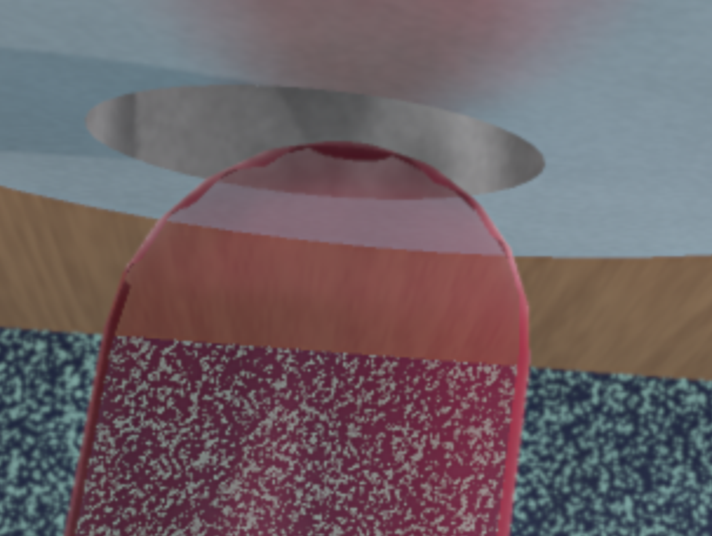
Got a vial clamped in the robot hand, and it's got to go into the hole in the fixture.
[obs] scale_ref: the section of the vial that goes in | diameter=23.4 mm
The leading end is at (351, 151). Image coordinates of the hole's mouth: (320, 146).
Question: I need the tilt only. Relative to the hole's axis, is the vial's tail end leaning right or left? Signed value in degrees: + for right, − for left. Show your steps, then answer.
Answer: Leading end at (351, 151)
10 mm back along its center line: (324, 322)
If it were straight, that would be at (324, 322)
The difference has a component of 0.0 px right
At about 18.13 px/mm, that's 0.0 / 18.13 = 0.0 mm
Its tail end leans asin(0.0 / 10) = 0° that way
Answer: 0
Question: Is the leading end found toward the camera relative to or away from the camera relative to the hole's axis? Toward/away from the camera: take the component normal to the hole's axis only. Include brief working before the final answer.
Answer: Leading end at (351, 151), hole at (320, 146)
Gap along the axis ≈ 1.2 mm
Pushed straight in, it lands at (354, 131)
Its miss has a component of 18.7 px toward the camera
Scale that way ≈ 4.04 px/mm
Offset = 18.7 / 4.04 = 4.6 mm
Answer: toward
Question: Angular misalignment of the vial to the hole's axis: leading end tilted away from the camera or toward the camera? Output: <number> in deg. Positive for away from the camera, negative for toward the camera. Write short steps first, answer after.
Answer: If it were straight, the vial would be seen about 77° from end-on
It's seen about 77° from end-on
Its tail end leans 77 - 77 = 0°
Answer: 0
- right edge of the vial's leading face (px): (391, 155)
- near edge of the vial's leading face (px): (353, 141)
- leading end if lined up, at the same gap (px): (317, 166)
